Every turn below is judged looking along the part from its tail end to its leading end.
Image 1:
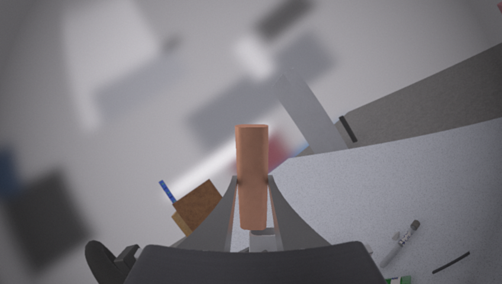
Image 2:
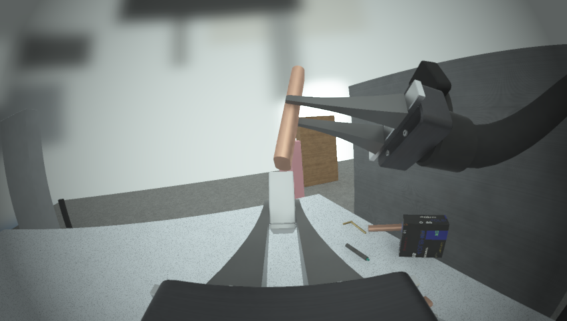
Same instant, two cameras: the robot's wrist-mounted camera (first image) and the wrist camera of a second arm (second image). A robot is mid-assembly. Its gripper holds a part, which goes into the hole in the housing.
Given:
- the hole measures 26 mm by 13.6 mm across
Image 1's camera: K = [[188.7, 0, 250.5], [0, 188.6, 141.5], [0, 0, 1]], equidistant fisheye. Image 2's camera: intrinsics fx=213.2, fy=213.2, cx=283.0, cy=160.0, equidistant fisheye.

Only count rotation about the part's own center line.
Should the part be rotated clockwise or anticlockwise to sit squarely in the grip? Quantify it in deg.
anticlockwise, 4°
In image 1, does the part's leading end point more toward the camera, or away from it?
away
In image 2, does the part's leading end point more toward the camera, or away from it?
toward
